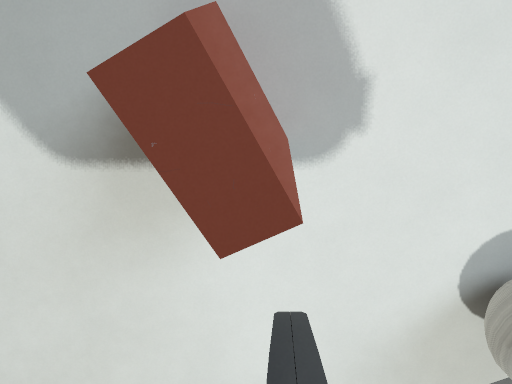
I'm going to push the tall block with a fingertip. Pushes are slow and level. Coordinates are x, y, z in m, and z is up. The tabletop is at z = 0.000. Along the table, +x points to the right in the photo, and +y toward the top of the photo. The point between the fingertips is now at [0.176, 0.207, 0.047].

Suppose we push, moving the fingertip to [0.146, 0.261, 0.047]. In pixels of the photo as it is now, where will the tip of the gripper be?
[191, 178]

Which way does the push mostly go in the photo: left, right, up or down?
up

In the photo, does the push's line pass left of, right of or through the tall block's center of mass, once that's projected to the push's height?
Left of it

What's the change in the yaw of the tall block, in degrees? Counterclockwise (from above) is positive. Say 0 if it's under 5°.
-21

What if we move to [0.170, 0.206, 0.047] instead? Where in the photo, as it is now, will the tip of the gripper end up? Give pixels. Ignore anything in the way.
[270, 321]

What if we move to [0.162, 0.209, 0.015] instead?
[250, 257]

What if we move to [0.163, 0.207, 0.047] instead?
[251, 318]
